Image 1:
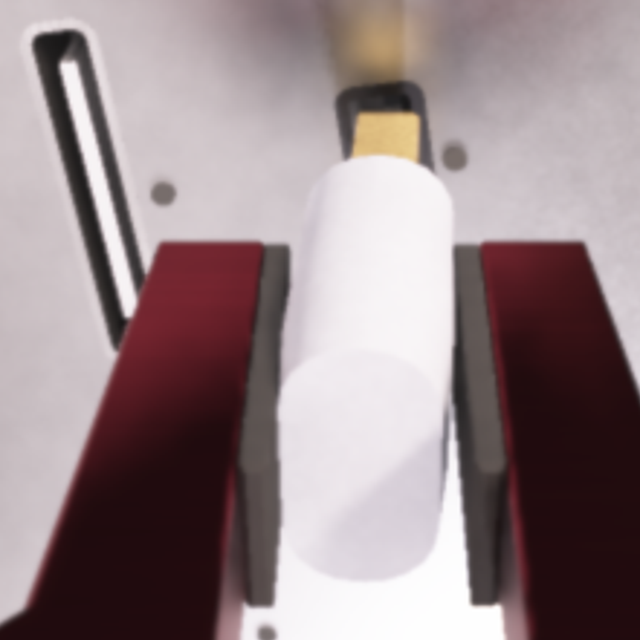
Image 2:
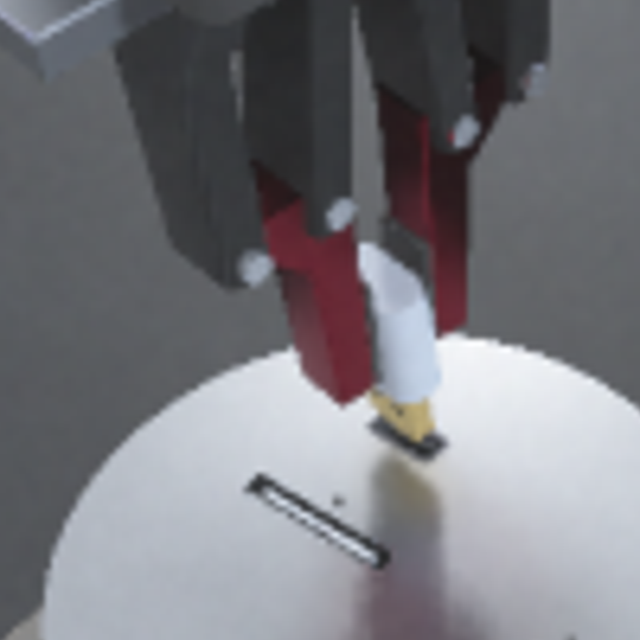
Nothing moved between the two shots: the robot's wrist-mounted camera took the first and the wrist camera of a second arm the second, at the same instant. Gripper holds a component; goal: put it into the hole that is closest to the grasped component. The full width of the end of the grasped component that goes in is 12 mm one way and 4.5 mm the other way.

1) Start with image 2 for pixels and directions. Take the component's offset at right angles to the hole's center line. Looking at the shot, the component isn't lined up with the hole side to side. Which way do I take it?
Right
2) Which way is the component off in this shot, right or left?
It's off to the left.
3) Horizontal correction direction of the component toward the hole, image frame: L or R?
R
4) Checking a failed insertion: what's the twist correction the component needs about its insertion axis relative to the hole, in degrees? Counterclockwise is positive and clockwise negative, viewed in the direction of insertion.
7.9°
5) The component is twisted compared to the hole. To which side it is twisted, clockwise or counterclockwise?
Clockwise
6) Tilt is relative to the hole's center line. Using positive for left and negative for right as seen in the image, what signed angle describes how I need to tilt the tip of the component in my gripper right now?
2.2°
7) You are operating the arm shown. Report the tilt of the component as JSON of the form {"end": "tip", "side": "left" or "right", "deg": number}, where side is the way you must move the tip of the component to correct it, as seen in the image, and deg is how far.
{"end": "tip", "side": "left", "deg": 2.2}
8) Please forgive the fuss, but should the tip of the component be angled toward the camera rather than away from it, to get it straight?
Yes
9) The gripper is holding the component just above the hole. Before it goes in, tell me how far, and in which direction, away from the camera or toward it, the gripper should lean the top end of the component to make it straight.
2.3 degrees, away from the camera
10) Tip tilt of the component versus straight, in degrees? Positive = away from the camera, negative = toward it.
+2.3°
